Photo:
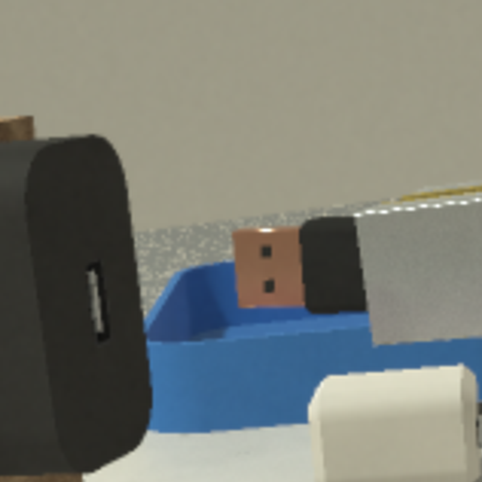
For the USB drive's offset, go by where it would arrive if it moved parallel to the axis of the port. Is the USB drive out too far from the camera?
Yes
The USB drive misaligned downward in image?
No
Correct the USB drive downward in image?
Yes
